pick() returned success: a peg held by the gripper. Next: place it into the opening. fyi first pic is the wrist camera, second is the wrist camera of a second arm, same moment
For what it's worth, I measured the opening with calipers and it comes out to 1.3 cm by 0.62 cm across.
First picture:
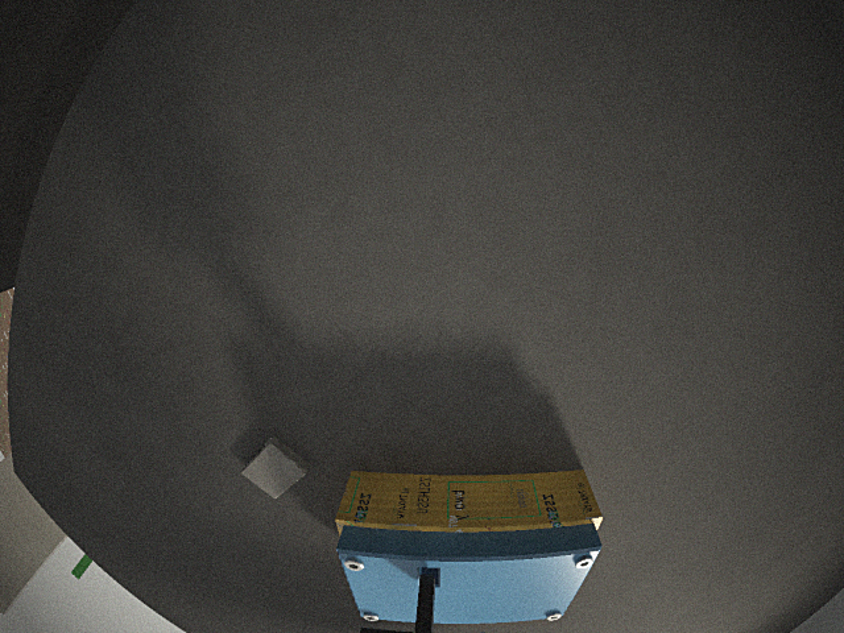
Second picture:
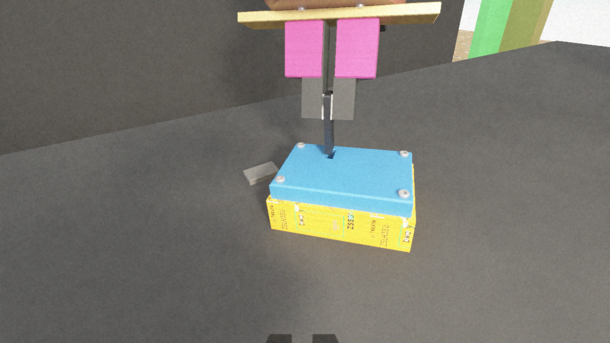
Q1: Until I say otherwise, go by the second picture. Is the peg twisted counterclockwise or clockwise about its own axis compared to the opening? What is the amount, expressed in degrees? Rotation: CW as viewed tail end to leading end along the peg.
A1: Counterclockwise, 1 degree

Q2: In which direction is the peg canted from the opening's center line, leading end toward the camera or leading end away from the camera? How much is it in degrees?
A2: 0 degrees

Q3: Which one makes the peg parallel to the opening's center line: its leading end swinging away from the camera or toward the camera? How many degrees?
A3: 0 degrees
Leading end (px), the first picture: [428, 581]
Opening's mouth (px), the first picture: [428, 577]
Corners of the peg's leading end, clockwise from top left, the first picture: [422, 573], [432, 574], [433, 587], [424, 587]
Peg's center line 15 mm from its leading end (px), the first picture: [425, 619]
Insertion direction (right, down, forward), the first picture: [0.07, -0.33, 0.94]
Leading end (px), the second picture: [329, 151]
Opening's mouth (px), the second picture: [329, 153]
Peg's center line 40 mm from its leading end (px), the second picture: [328, 97]
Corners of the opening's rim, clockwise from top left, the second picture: [327, 148], [335, 149], [332, 158], [323, 157]
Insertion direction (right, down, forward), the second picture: [0.06, 0.83, 0.55]
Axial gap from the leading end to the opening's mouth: 2 mm
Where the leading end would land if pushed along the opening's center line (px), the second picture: [329, 153]
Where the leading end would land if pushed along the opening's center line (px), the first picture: [428, 577]

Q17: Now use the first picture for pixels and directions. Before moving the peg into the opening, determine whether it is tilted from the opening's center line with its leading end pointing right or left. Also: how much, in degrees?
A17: 0 degrees
